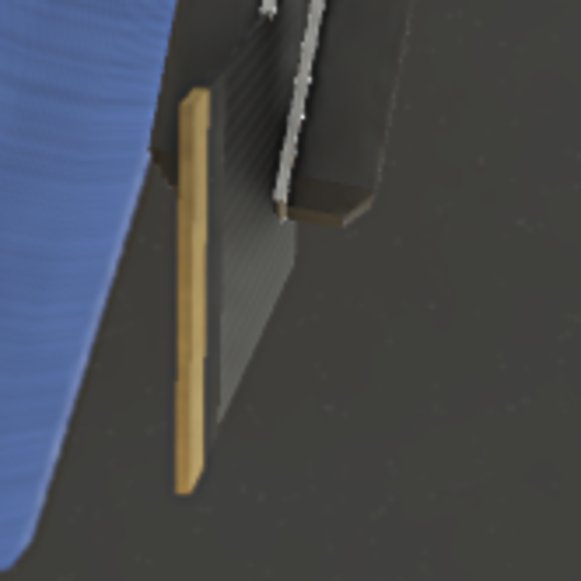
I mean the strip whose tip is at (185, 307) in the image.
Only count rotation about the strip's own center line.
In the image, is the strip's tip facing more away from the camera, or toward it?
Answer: toward
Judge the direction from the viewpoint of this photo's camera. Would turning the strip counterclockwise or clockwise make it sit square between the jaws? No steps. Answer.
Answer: clockwise
